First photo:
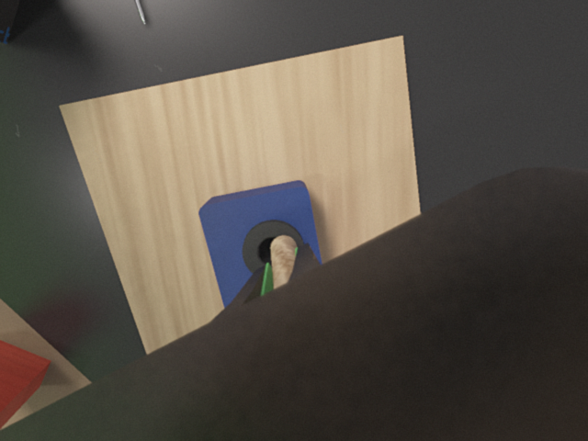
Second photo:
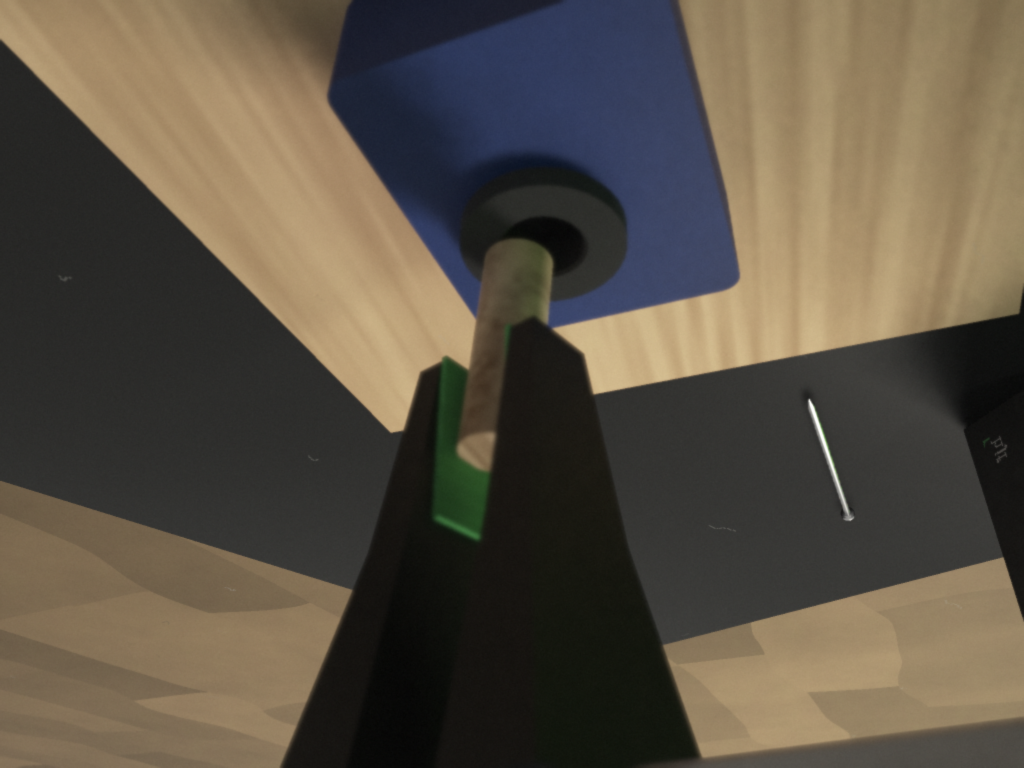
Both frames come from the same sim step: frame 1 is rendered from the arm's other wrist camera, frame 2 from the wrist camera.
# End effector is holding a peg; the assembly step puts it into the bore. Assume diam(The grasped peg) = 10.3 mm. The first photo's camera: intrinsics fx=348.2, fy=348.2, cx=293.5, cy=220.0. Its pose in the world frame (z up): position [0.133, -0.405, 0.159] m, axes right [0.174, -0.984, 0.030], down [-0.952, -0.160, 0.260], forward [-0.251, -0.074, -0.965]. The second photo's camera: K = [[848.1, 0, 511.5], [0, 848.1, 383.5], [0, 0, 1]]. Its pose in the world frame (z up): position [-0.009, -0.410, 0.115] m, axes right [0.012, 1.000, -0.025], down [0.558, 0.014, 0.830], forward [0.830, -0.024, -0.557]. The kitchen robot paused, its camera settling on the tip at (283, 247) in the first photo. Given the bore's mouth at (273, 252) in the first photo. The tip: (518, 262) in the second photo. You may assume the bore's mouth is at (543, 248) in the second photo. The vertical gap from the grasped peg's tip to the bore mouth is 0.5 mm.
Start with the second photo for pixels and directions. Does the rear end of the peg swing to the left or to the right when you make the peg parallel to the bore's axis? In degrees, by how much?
4 degrees right

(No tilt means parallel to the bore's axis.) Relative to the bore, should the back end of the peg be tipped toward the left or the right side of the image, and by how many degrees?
Toward the right side, 4 degrees

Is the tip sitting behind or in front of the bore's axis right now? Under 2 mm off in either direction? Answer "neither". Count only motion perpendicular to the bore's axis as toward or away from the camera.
Behind

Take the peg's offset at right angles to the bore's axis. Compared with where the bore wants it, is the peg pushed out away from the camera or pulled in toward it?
Pushed out
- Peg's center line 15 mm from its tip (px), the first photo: (286, 262)
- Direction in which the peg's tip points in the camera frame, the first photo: [-0.09, -0.28, 0.96]
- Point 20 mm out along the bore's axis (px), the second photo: (542, 356)
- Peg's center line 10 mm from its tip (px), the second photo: (512, 313)
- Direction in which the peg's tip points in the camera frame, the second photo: [0.09, -0.82, 0.56]
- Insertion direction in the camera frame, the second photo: [0.03, -0.83, 0.56]
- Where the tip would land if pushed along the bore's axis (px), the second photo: (518, 260)
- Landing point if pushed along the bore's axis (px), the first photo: (283, 247)

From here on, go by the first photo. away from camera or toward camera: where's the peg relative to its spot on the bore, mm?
toward camera, 2 mm

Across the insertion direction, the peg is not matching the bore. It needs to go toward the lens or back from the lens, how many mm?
Back from the lens, 2 mm.

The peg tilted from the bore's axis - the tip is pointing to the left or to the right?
Left
